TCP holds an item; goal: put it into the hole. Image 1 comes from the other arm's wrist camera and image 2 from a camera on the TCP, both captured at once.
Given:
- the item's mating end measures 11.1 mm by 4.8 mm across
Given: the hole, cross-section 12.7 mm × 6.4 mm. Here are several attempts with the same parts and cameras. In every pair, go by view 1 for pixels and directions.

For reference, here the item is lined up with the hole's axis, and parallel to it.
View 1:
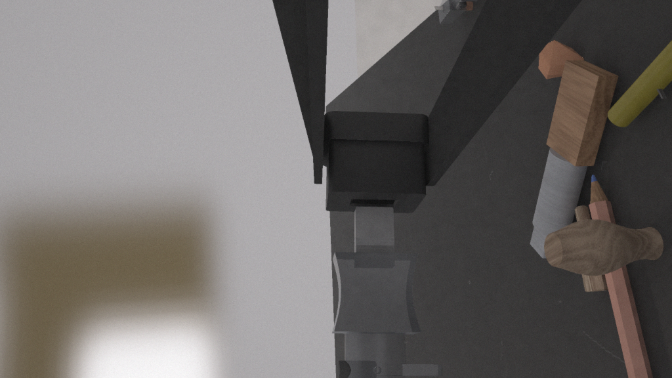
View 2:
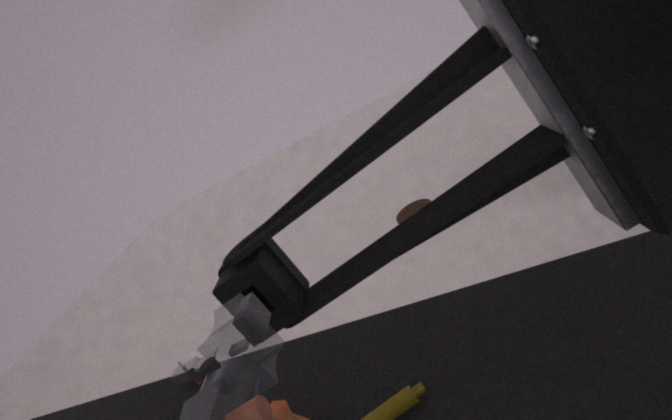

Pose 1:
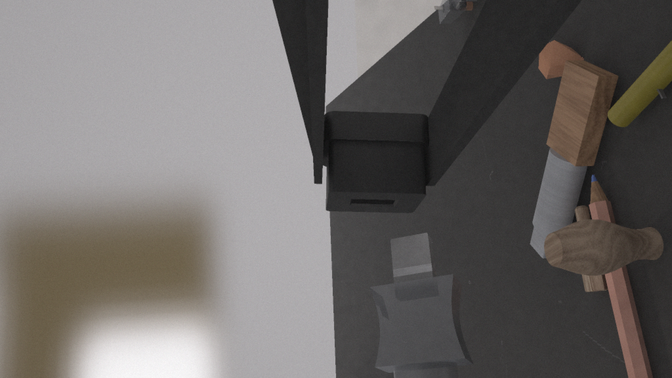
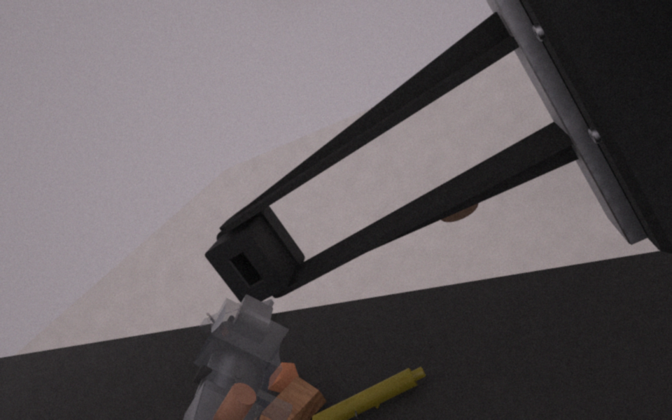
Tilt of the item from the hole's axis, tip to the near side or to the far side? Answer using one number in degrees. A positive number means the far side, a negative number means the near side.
9.0
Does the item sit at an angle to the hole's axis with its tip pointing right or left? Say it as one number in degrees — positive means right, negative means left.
-3.6
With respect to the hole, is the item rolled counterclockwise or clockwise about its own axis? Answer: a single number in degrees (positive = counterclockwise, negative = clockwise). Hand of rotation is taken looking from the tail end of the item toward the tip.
26.3
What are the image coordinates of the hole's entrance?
(373, 203)
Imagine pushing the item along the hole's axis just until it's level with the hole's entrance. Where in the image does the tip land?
(409, 202)
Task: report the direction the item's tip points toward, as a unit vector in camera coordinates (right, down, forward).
[-0.04, -0.89, 0.45]

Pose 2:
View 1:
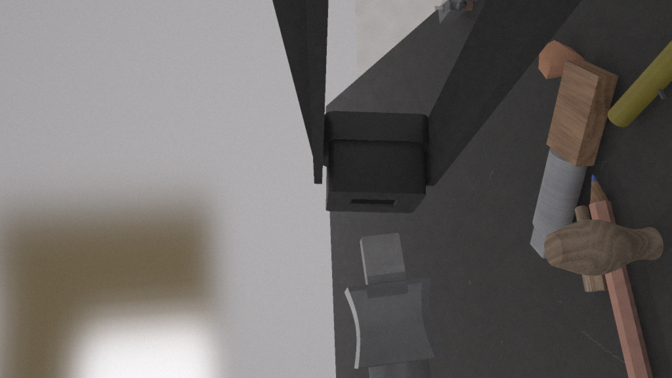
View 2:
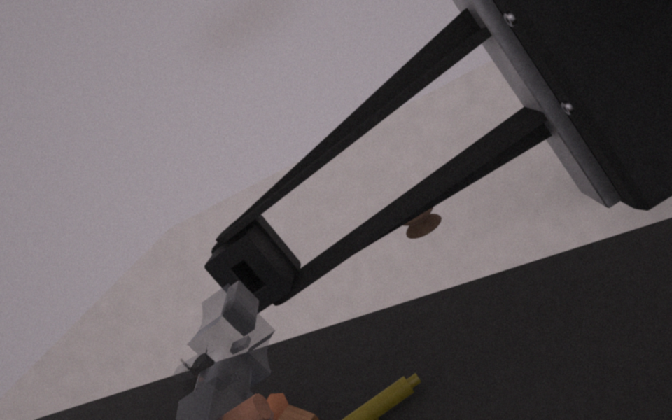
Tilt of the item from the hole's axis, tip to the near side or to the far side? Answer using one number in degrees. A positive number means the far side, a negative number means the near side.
-0.8
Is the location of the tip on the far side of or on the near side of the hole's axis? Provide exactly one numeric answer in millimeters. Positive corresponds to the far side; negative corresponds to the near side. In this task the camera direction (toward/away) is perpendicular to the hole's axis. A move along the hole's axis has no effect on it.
1
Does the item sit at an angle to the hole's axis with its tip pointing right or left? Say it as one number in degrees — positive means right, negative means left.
-7.7
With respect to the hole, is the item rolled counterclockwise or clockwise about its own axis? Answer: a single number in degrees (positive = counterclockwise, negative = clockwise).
0.0
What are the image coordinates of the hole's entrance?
(373, 203)
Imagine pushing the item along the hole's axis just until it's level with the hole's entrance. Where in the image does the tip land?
(378, 203)
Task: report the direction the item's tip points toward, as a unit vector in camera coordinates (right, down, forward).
[-0.13, -0.95, 0.30]

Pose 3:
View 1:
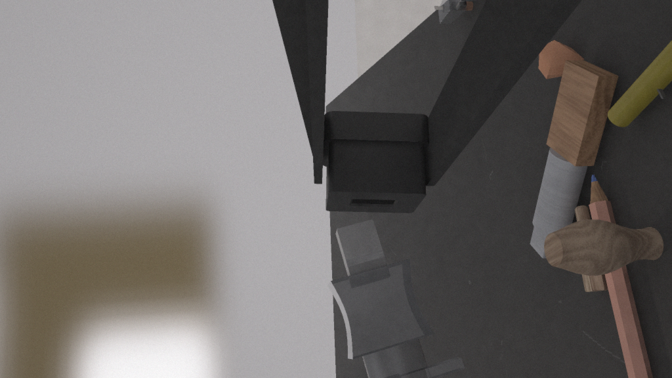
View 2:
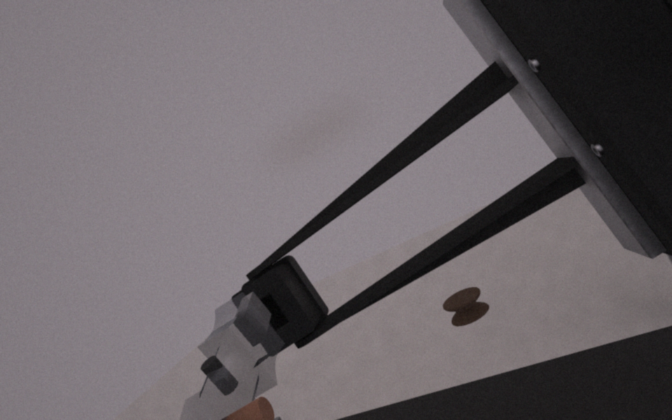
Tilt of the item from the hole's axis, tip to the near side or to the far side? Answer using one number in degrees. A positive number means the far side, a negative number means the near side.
-3.6
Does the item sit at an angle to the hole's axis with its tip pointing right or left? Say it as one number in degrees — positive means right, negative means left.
-16.5
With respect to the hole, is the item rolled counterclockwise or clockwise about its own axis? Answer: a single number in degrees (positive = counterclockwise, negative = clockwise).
-1.7
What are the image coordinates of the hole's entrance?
(373, 203)
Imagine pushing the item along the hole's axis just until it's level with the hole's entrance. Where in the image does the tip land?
(353, 203)
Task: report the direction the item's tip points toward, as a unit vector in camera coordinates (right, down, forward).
[-0.28, -0.93, 0.25]

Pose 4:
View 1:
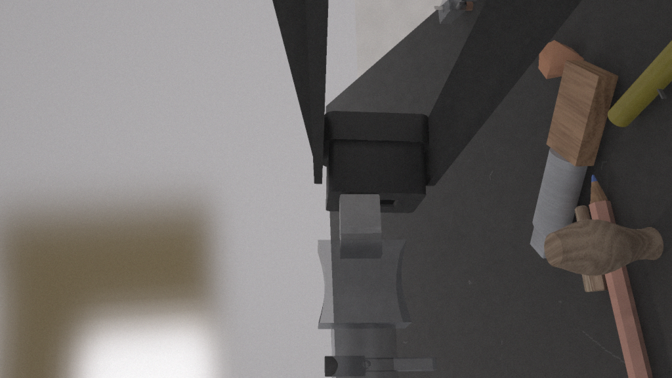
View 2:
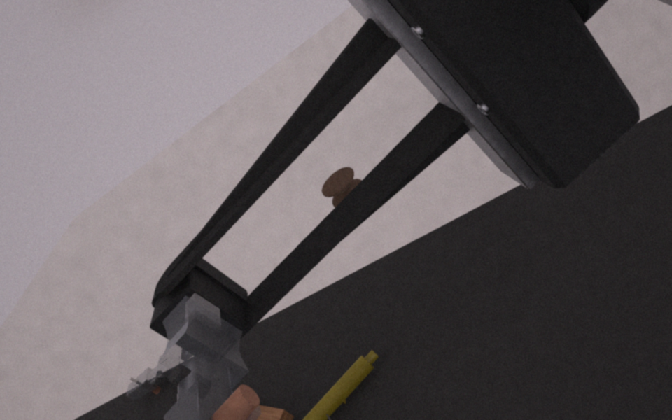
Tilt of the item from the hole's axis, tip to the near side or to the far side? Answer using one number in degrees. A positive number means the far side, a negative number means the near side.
4.3
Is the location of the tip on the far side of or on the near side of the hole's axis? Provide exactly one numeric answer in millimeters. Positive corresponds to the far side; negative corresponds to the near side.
-9
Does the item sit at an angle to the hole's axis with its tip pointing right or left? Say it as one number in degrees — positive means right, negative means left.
-1.7
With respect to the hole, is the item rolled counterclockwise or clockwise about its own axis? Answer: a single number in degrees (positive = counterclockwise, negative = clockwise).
0.9
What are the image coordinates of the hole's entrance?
(373, 203)
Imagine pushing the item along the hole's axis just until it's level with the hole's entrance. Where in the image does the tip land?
(359, 194)
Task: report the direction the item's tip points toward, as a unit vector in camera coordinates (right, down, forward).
[-0.02, -0.93, 0.37]
